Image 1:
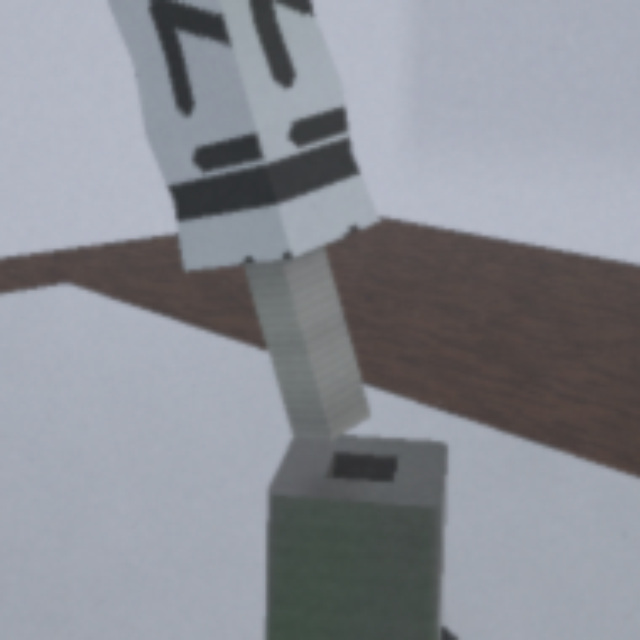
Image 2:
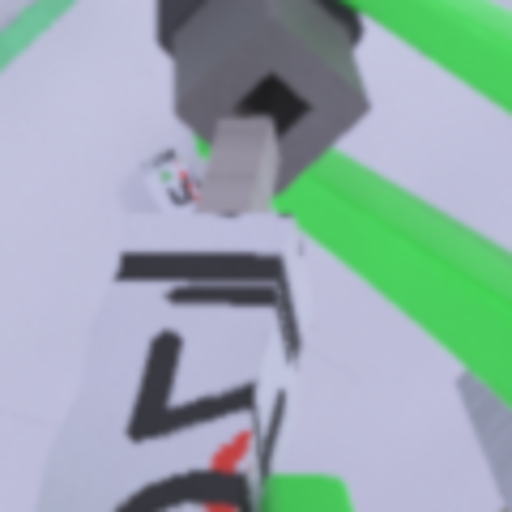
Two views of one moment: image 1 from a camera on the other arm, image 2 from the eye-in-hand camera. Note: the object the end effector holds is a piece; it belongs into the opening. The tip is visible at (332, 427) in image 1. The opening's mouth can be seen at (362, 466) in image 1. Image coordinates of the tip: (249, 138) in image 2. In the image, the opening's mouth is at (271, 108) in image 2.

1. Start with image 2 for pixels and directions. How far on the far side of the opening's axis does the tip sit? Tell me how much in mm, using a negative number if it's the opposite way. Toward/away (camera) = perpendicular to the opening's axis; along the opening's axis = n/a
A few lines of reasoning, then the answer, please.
Image 2: tip at (249, 138), opening at (271, 108)
Image 1: tip at (332, 427), opening at (362, 466)
Let g be the gap along the axis, d the offset away from image 2's camera, and s the offset to the right in image 2
s ≈ -1.9 mm
In image 2 it looks 1.9 mm out along the axis: 0.44 g + 0.9 d + 0.02 s = 1.9
In image 1 it looks 2.4 mm out along the axis: 0.93 g - 0.27 d - 0.26 s = 2.4
Solving: g = 2.3 mm, d = 1.0 mm
=> +1.0

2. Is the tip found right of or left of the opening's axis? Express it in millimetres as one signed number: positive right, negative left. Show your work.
Tip at (249, 138), opening at (271, 108)
Gap along the axis ≈ 2.3 mm
Pushed straight in, it lands at (247, 124)
Its miss has a component of 25.9 px left
Scale that way ≈ 13.29 px/mm
Offset = 25.9 / 13.29 = 1.9 mm
=> -1.9

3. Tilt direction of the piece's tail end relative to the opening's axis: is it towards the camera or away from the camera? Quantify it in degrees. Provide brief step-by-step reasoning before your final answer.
Tip at (249, 138)
20 mm back along its center line: (199, 346)
If it were straight, that would be at (269, 294)
The difference has a component of 52.3 px away from the camera
At about 14.56 px/mm, that's 52.3 / 14.56 = 3.6 mm
Its tail end leans asin(3.6 / 20) = 10° that way, so its tip points towards the camera
=> 10° away

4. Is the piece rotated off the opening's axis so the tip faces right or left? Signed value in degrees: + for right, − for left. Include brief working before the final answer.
Tip at (249, 138)
20 mm back along its center line: (199, 346)
If it were straight, that would be at (269, 294)
The difference has a component of 77.0 px left
At about 16.51 px/mm, that's 77.0 / 16.51 = 4.7 mm
Its tail end leans asin(4.7 / 20) = 14° that way, so its tip points right
=> +14
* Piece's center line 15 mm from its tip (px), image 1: (271, 212)
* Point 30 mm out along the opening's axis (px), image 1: (374, 11)
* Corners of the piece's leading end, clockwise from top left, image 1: (293, 438), (332, 415), (371, 416), (332, 441)
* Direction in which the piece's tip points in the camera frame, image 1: [0.27, 0.96, 0.05]
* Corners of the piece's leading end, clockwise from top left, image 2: (219, 118), (271, 116), (279, 158), (229, 159)
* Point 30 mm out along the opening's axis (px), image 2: (312, 356)
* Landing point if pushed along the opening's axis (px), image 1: (331, 461)

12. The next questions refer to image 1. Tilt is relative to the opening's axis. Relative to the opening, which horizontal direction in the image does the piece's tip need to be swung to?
Left
